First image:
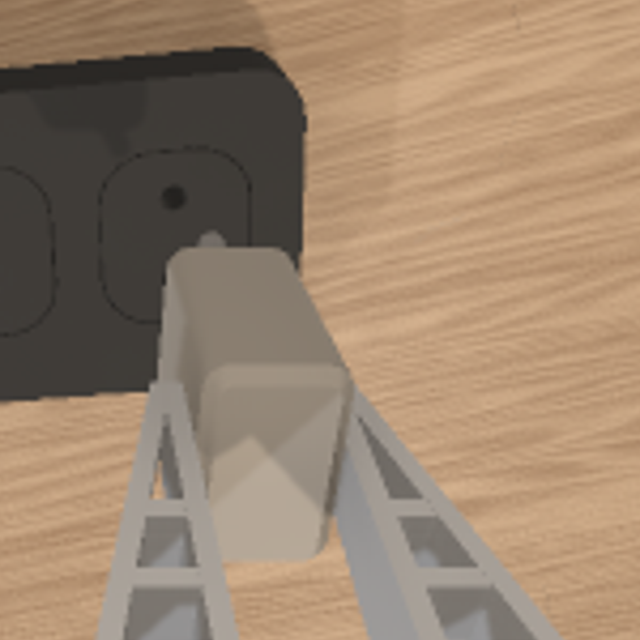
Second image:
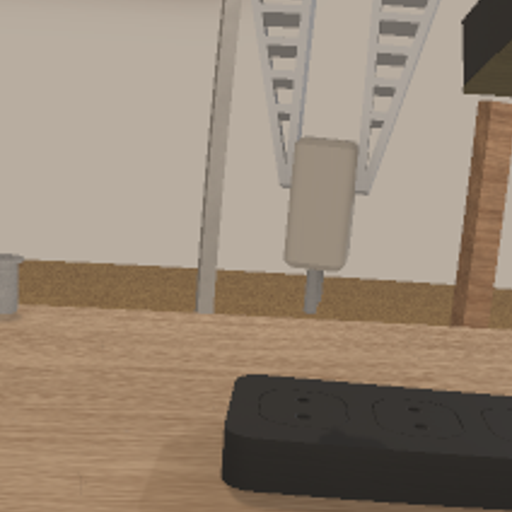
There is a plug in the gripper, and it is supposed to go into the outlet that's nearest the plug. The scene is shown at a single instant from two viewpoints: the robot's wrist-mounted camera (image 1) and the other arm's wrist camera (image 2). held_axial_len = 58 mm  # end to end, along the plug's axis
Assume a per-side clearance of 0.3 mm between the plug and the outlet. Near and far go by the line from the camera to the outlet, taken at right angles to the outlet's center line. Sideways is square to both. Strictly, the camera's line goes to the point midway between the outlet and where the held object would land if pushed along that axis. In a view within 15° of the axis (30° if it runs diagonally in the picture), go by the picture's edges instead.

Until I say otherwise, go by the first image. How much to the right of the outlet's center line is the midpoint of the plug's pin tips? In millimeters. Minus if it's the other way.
2.3

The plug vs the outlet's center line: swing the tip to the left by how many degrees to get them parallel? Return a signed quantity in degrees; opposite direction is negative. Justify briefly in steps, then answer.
Tip at [205, 291]
50 mm back along its center line: [259, 444]
If it were straight, that would be at [259, 444]
The difference has a component of 0.0 px to the right
At about 7.16 px/mm, that's 0.0 / 7.16 = 0.0 mm
Its tail end leans asin(0.0 / 50) = 0° that way
=> 0

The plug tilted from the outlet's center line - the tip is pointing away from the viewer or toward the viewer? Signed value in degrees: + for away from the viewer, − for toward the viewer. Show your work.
If it were straight, the plug would be seen about 28° from end-on
It's seen about 28° from end-on
Its tail end leans 28 - 28 = 0°
=> 0

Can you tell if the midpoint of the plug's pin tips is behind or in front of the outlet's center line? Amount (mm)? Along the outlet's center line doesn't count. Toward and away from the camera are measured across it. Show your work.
The first image: tip at [205, 291], outlet at [175, 239]
The second image: tip at [312, 307], outlet at [303, 407]
Let g be the gap along the axis, d the offset away from the first image's camera, and s the offset to the right in the first image
s ≈ 2.3 mm
In the first image it looks 10.6 mm out along the axis: 0.42 g + 0.91 d - 0.01 s = 10.6
In the second image it looks 34.8 mm out along the axis: 0.95 g + 0.31 d - 0.1 s = 34.8
Solving: g = 38.9 mm, d = -6.3 mm
=> 6.3 mm in front

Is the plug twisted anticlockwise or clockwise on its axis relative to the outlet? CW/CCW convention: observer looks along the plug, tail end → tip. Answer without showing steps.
Clockwise

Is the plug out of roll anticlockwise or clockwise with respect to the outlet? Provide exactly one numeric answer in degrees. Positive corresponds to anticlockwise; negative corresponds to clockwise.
-6

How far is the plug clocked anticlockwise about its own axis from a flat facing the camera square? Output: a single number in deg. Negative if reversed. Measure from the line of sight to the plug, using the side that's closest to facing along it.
-22
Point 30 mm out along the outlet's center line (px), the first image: [195, 302]
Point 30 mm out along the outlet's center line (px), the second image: [311, 327]
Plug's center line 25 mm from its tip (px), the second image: [319, 235]
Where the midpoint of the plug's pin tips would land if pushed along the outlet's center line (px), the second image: [301, 413]
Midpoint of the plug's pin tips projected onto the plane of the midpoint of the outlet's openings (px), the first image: [177, 210]
